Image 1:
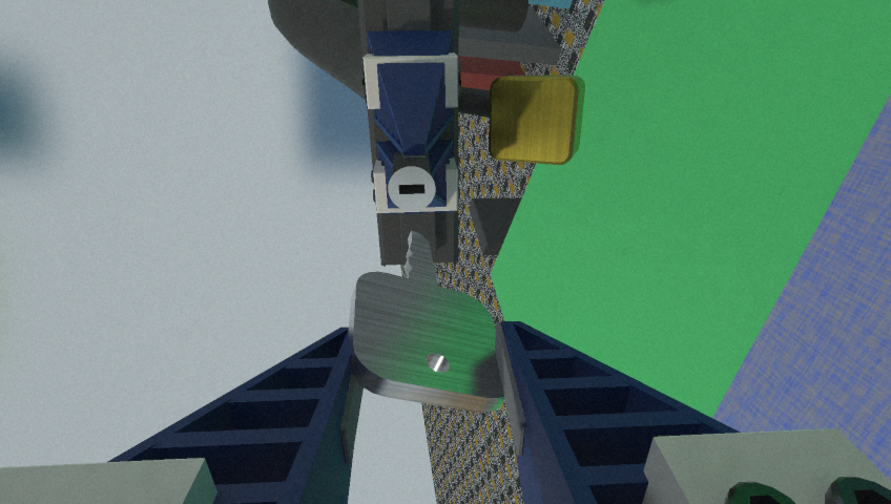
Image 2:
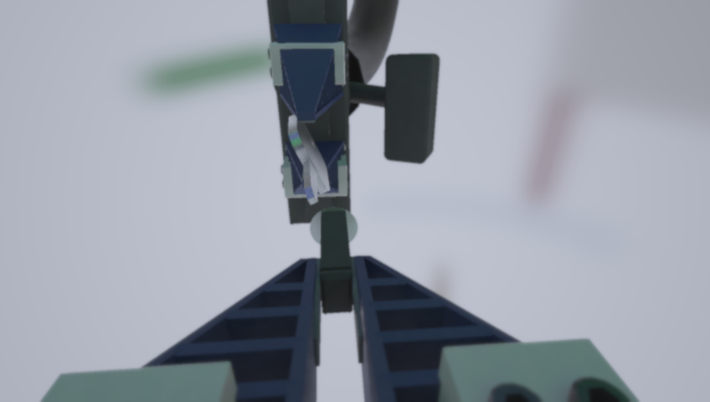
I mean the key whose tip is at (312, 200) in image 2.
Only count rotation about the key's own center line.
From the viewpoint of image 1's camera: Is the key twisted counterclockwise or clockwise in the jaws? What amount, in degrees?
clockwise, 23°
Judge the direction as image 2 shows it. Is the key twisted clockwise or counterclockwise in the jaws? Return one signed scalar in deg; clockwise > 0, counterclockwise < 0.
-23
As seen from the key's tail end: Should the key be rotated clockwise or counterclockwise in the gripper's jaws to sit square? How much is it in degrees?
counterclockwise, 23°
